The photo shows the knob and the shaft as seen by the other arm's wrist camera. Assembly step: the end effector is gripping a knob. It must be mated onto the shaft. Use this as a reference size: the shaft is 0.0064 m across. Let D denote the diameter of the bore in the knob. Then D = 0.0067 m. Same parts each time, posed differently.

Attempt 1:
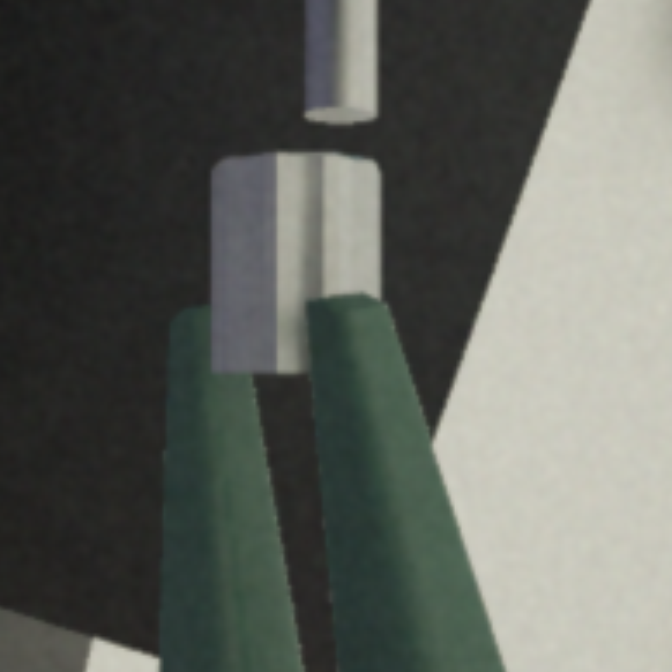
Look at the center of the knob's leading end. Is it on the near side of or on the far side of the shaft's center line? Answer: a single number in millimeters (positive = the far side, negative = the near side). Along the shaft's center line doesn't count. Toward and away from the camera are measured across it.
+1.2
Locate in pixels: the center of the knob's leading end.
(296, 165)
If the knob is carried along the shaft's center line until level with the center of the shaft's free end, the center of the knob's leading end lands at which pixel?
(296, 117)

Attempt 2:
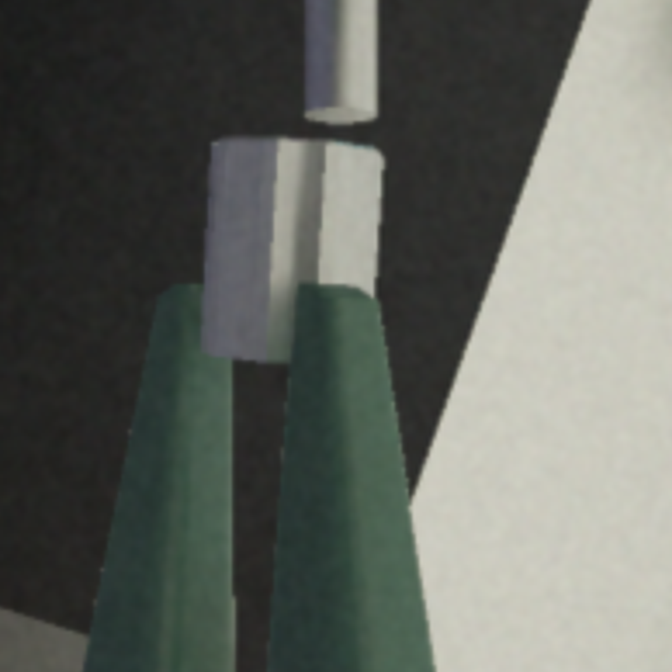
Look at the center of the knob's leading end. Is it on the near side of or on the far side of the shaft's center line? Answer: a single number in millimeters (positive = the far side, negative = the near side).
-1.5
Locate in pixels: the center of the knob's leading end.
(298, 147)
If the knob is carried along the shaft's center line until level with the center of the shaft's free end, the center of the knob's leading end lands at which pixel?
(298, 111)

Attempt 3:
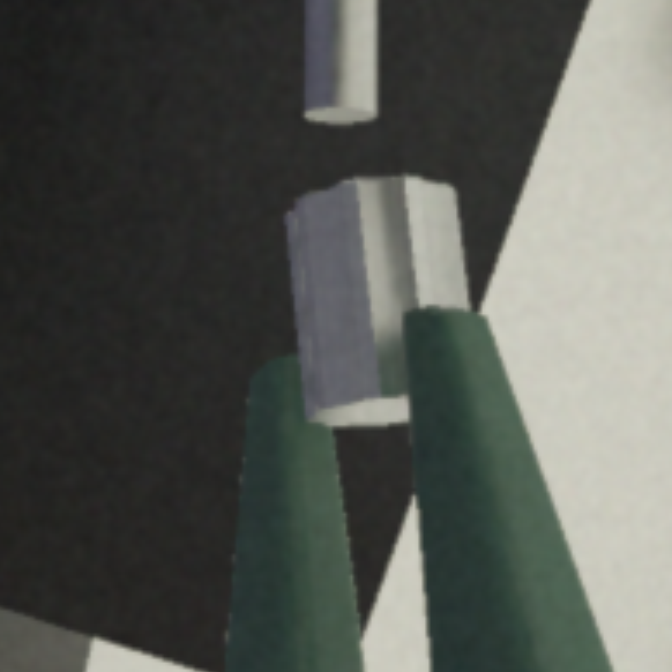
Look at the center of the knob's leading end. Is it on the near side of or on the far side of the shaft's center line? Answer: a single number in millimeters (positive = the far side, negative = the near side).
-1.0
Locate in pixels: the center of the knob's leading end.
(371, 204)
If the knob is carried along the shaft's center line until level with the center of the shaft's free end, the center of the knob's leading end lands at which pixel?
(371, 113)

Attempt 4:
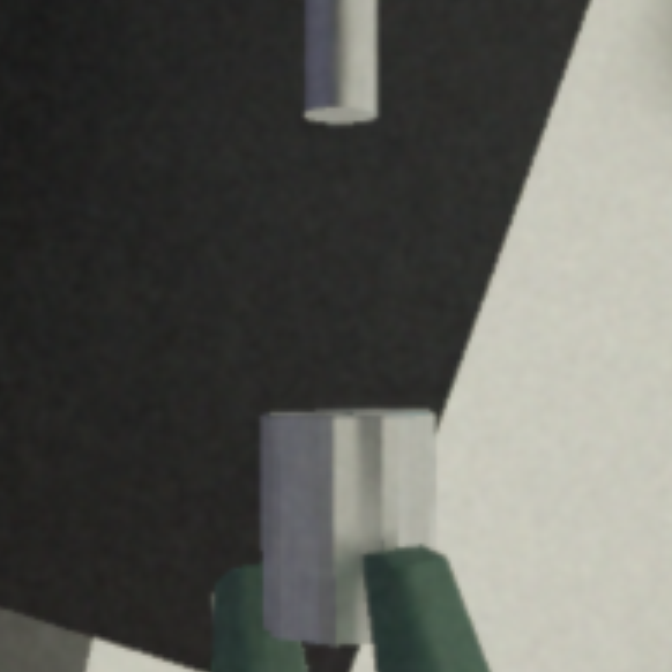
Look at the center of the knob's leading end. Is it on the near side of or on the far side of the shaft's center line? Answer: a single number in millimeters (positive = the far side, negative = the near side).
-3.6
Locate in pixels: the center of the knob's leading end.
(349, 412)
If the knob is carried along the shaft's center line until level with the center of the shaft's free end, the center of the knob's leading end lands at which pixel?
(350, 106)

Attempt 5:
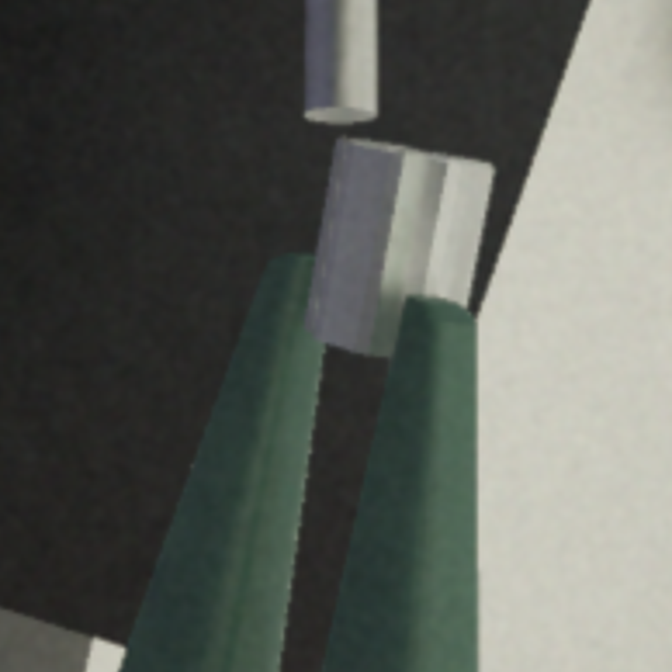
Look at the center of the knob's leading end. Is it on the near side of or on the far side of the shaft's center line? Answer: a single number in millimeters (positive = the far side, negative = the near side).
+5.9
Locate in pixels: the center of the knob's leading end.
(416, 151)
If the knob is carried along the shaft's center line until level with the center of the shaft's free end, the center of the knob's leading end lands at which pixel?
(416, 128)

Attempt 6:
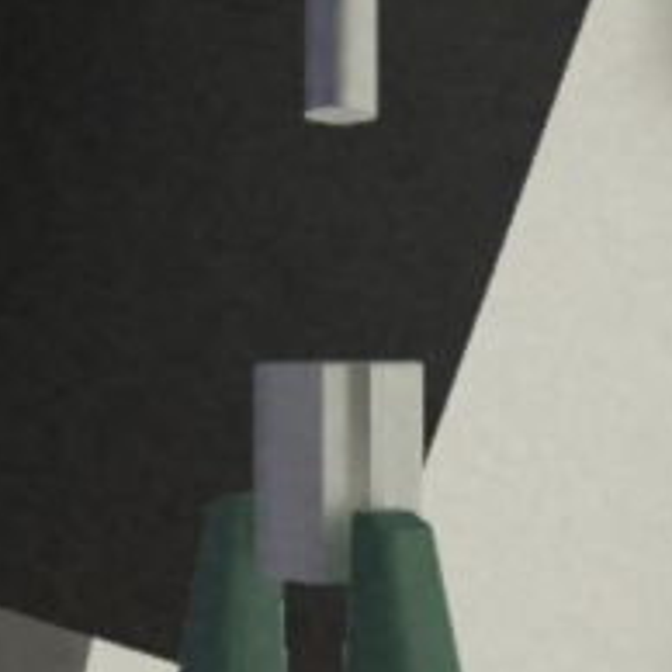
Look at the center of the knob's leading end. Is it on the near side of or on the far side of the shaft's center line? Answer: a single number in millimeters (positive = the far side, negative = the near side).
0.0
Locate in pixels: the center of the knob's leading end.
(339, 362)
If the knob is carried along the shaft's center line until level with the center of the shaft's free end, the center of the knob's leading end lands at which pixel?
(340, 115)

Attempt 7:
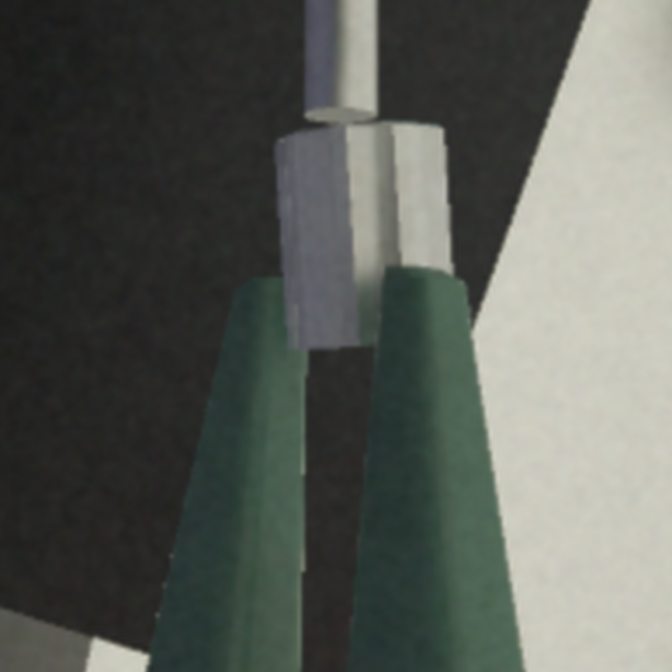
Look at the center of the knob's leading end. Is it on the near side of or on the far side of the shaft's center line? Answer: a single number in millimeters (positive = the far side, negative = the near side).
-0.4
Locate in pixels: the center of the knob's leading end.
(360, 135)
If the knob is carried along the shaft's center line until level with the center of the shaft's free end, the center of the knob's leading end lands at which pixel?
(360, 114)

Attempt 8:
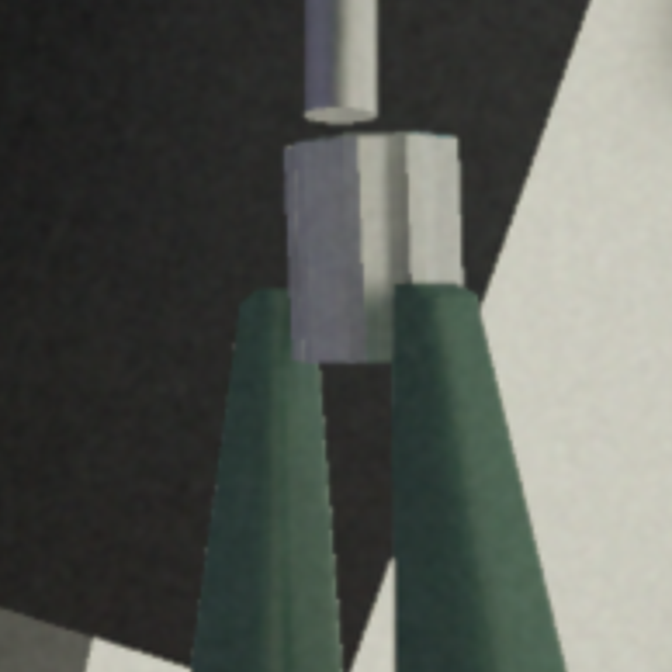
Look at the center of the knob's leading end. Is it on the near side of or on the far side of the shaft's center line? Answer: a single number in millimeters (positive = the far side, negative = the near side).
-3.4
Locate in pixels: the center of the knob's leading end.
(371, 143)
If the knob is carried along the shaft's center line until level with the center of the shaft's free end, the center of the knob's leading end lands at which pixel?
(371, 107)
